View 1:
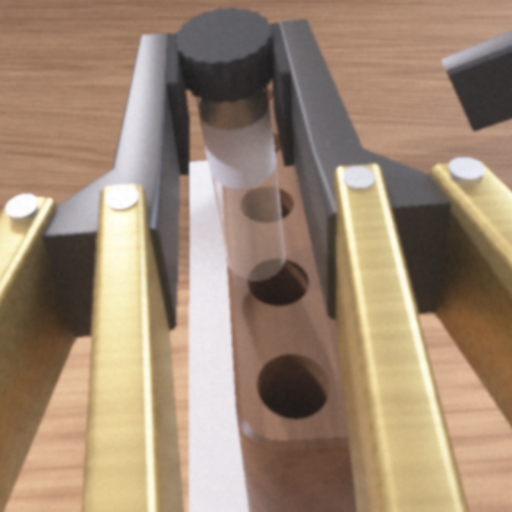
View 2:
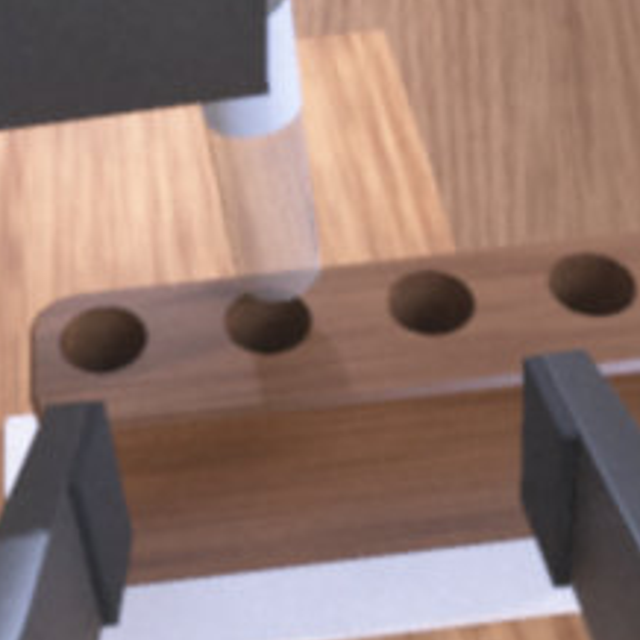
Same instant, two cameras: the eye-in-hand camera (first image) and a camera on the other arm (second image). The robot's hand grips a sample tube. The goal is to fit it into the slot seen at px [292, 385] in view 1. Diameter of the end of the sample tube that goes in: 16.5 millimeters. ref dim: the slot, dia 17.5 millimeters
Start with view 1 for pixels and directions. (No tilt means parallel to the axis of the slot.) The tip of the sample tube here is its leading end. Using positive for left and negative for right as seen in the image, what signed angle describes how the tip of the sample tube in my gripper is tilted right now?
-2°
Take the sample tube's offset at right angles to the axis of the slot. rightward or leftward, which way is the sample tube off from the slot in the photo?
leftward
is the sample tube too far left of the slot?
yes
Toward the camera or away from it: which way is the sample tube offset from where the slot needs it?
Away
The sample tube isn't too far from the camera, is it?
Yes, it is.
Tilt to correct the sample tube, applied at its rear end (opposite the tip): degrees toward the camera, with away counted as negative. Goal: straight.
-6°
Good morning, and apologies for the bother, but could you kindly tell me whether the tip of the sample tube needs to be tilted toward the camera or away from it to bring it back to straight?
Toward
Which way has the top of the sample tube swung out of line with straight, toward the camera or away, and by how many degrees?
Toward the camera, 6°
